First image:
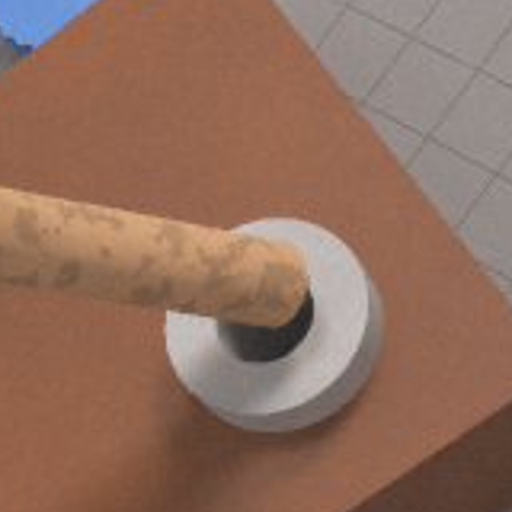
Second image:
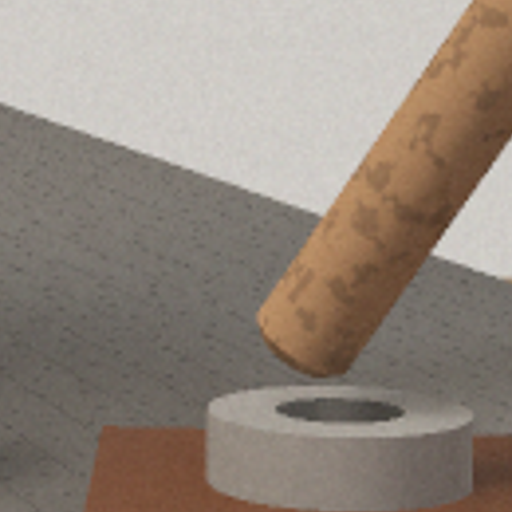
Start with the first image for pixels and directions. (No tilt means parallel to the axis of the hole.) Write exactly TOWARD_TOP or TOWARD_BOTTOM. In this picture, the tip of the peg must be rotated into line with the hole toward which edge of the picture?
TOWARD_BOTTOM
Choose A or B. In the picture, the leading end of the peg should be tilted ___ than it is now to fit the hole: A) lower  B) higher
A
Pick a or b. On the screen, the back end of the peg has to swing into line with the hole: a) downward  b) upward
b
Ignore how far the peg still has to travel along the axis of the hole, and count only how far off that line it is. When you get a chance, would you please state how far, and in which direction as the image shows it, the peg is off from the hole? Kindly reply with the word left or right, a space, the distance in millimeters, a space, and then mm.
right 4.4 mm
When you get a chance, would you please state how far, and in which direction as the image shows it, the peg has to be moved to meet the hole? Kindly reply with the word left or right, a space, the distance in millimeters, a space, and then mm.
left 4.4 mm
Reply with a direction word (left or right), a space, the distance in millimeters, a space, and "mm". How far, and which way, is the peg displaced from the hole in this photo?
right 4.4 mm
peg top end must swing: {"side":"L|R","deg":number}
{"side":"R","deg":34}
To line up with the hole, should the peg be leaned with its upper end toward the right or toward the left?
Its upper end should be leaned toward the right.
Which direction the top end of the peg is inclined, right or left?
It is inclined to the left.
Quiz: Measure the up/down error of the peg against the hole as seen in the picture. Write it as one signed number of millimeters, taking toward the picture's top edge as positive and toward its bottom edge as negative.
+0.7 mm
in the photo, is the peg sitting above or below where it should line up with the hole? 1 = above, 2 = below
1
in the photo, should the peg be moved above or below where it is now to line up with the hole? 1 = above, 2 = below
2
